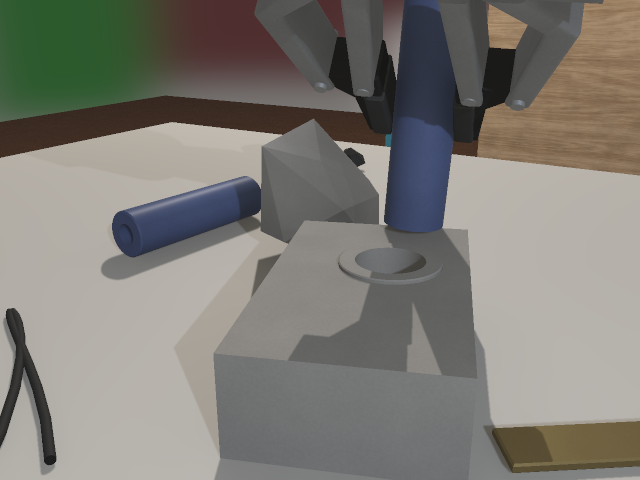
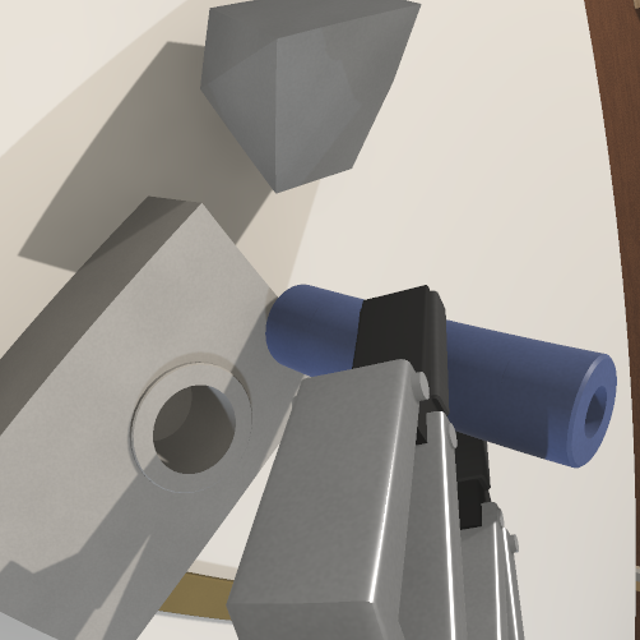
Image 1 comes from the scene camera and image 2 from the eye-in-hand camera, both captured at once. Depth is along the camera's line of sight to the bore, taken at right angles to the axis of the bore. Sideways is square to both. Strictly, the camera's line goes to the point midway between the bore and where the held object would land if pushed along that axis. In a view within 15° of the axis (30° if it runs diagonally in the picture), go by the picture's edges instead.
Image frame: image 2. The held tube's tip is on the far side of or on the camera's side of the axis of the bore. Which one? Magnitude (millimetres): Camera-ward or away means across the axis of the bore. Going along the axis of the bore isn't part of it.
16.3 mm to the far side
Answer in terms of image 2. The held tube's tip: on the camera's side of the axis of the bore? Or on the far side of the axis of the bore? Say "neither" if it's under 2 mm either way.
far side
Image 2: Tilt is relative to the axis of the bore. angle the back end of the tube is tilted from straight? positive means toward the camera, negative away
-3.4°
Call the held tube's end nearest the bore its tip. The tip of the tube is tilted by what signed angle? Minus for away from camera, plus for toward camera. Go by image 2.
+3.4°
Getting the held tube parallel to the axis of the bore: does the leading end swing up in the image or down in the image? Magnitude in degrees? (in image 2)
0.1 degrees down
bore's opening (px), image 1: [390, 260]
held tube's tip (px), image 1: [413, 222]
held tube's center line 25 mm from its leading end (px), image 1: [419, 161]
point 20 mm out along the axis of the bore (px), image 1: [392, 204]
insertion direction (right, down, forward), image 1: [0.00, 0.94, 0.34]
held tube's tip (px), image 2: [298, 326]
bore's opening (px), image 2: [195, 430]
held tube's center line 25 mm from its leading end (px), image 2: [364, 347]
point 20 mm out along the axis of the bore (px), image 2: [238, 459]
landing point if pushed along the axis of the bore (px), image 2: [297, 325]
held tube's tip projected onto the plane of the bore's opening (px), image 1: [413, 224]
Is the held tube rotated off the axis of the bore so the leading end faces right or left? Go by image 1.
left
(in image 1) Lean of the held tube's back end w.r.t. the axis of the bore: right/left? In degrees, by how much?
3.3 degrees right
